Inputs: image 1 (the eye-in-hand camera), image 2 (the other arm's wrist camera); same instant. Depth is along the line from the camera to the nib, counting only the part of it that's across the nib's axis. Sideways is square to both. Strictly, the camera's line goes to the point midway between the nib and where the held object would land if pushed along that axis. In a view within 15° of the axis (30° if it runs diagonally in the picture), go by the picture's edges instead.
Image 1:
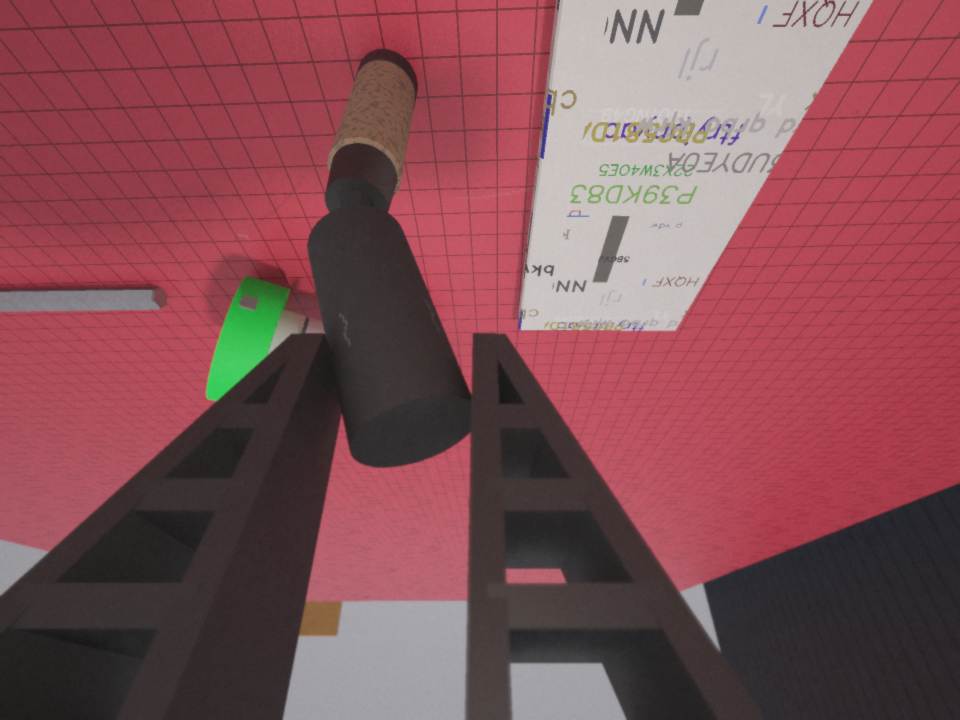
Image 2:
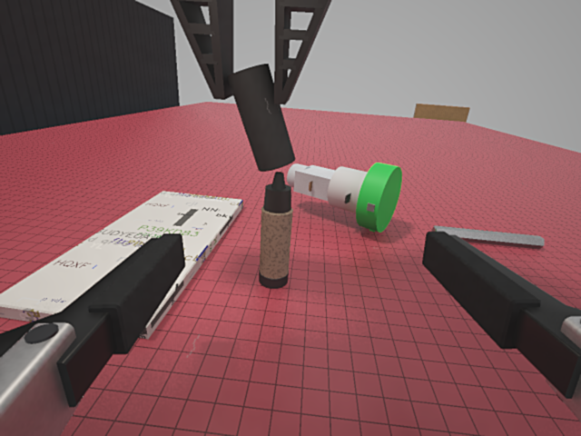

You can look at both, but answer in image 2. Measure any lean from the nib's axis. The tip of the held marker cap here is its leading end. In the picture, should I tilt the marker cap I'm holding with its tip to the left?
Yes
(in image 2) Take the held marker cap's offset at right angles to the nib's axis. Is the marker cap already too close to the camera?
No
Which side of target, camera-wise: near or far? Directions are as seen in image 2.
Far.
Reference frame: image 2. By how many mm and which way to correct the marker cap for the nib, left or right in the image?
1.1 mm right
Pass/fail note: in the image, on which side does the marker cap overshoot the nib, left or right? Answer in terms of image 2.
Left
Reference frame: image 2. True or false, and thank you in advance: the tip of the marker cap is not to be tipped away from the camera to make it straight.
False
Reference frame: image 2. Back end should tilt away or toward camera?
toward
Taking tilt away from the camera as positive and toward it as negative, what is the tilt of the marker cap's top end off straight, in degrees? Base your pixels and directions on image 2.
+2°
